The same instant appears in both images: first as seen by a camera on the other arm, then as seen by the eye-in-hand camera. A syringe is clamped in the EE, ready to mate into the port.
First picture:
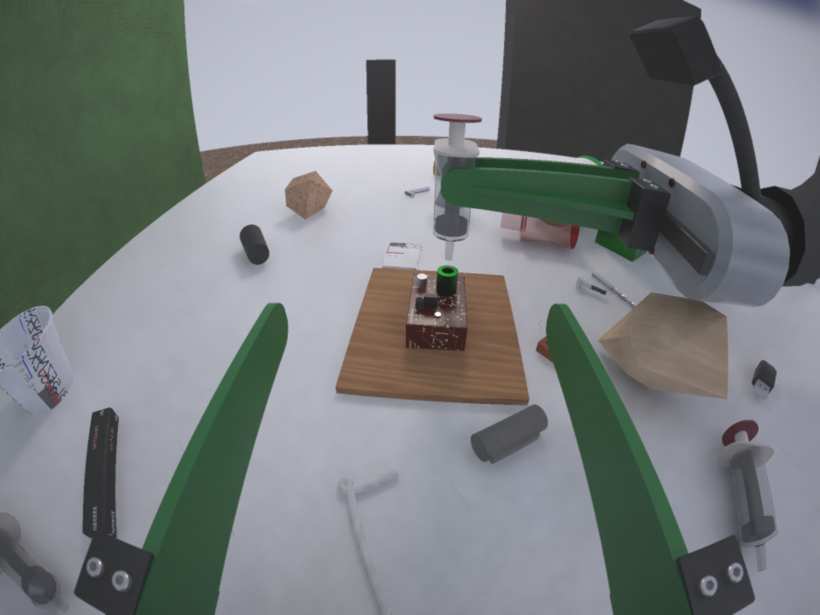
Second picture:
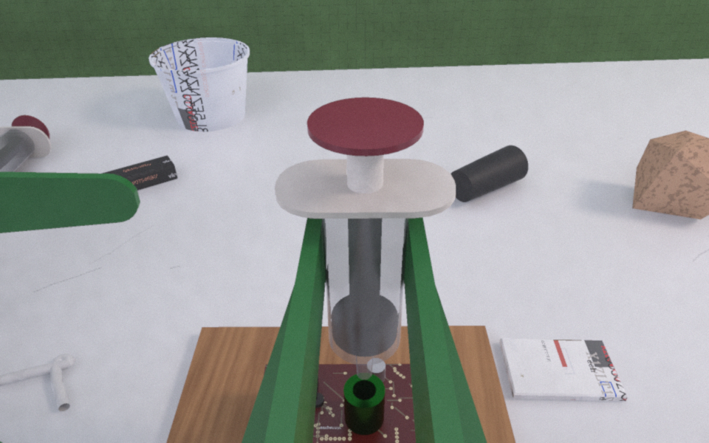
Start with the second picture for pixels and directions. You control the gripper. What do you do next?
It's lined up and straight, so push it straight in.
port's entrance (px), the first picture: (447, 270)
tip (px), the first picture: (448, 258)
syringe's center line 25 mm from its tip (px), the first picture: (451, 218)
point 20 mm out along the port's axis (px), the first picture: (450, 240)
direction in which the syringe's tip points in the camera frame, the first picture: [-0.01, 0.80, 0.60]
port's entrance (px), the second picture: (364, 389)
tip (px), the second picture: (364, 373)
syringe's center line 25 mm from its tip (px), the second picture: (364, 313)
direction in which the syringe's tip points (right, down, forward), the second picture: [0.01, 0.80, 0.59]
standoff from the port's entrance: 8 mm
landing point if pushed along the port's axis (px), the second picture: (364, 389)
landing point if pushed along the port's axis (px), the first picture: (447, 270)
